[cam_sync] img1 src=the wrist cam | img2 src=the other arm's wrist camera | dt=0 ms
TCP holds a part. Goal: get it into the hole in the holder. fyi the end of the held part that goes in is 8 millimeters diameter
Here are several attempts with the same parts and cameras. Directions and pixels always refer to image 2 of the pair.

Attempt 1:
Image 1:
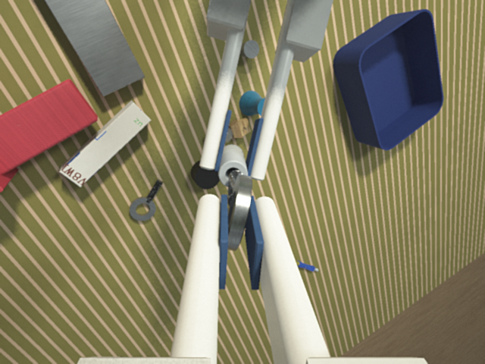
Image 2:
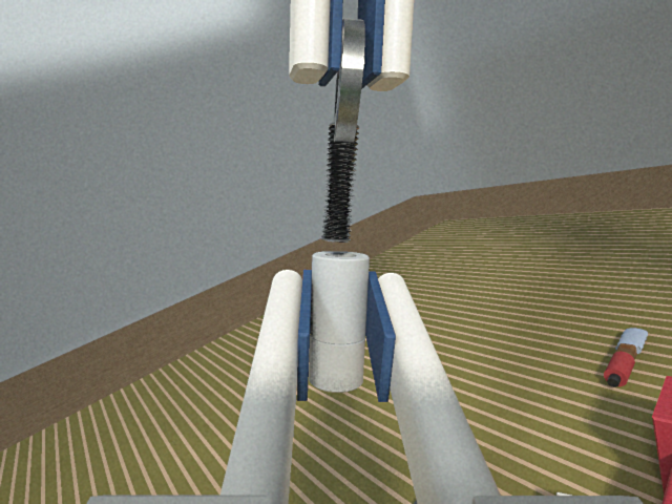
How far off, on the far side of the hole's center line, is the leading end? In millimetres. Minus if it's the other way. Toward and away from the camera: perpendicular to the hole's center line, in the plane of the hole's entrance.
-0.5
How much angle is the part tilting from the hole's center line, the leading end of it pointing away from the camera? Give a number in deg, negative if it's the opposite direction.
-1
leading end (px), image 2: (335, 240)
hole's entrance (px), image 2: (340, 255)
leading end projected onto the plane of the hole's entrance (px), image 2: (335, 255)

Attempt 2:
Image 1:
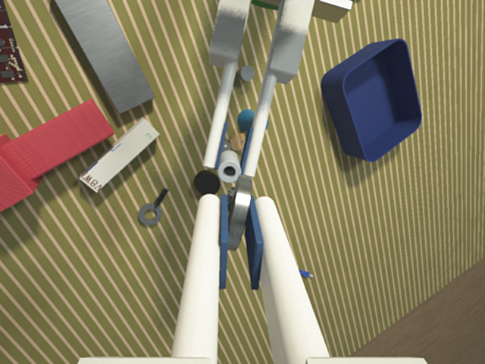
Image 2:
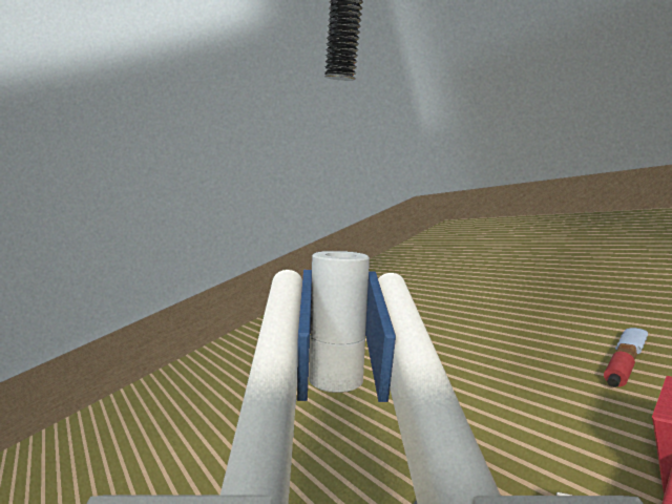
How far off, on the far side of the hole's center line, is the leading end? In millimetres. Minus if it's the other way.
-1.1
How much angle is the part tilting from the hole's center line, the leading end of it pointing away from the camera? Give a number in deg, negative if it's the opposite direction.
8
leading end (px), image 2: (339, 78)
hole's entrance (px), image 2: (340, 255)
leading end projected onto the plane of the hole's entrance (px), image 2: (333, 255)

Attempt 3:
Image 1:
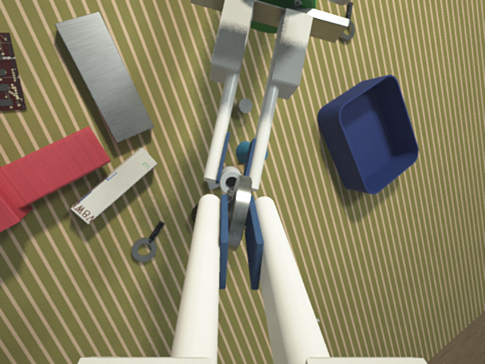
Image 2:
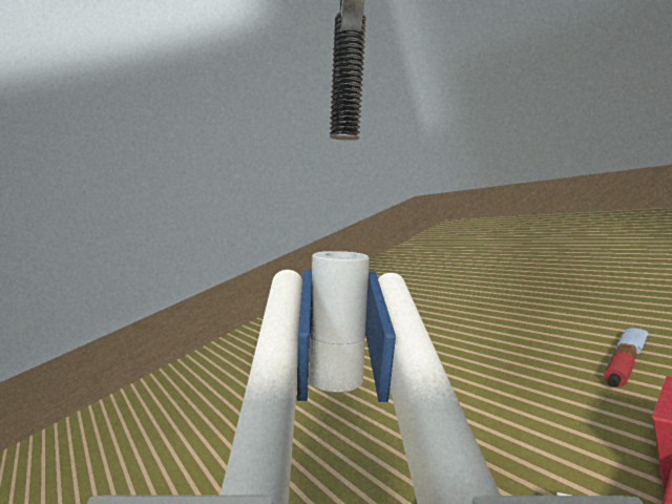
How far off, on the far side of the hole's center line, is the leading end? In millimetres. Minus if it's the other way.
1.3
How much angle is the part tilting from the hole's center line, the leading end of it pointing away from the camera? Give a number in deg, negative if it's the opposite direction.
-1
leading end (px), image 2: (344, 138)
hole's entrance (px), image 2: (340, 255)
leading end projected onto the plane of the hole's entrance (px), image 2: (339, 254)

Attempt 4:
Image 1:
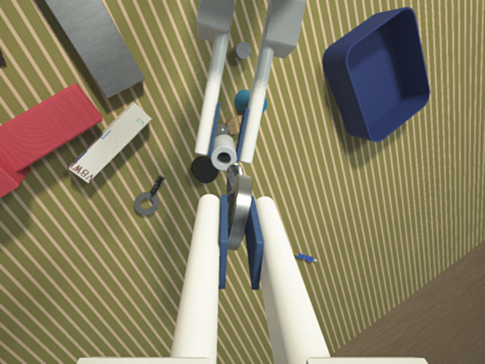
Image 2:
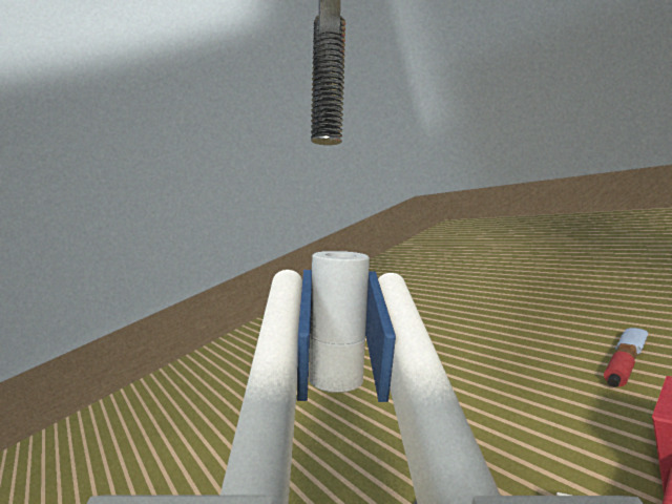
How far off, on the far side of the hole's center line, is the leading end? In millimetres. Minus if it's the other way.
-3.2
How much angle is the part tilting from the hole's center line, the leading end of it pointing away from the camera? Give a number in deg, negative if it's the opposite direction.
-6
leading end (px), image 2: (326, 142)
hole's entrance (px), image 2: (340, 255)
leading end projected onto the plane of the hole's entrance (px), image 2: (322, 256)

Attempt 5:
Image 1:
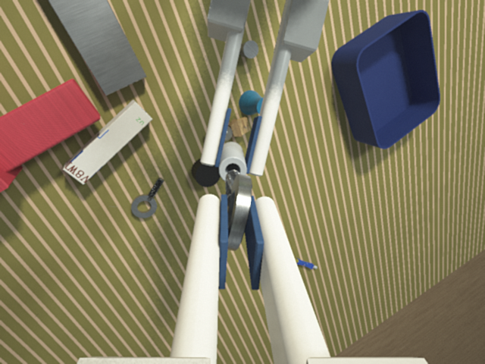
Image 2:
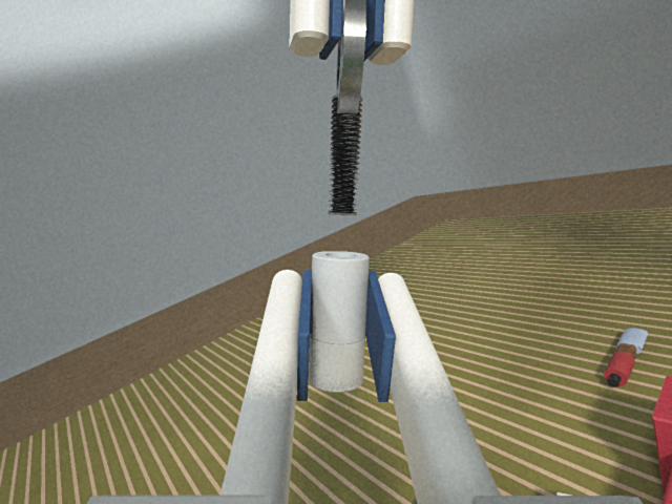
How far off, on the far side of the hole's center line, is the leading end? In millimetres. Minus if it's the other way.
0.0
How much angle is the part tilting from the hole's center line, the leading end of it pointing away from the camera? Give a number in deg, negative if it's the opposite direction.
0
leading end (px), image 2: (342, 214)
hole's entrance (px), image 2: (340, 255)
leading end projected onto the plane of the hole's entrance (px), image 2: (340, 255)

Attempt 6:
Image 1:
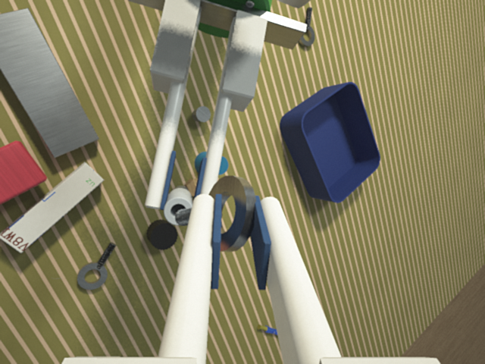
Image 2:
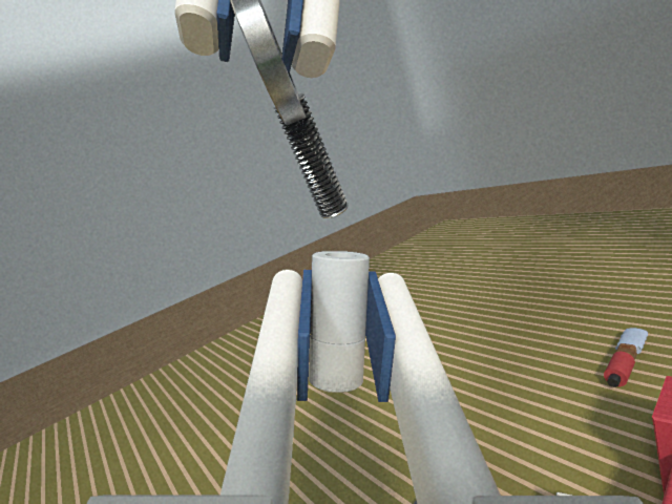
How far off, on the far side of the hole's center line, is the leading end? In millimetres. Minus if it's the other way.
0.0
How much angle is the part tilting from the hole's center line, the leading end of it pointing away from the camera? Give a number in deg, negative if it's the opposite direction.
22
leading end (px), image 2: (334, 210)
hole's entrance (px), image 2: (340, 255)
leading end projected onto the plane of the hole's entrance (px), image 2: (332, 254)
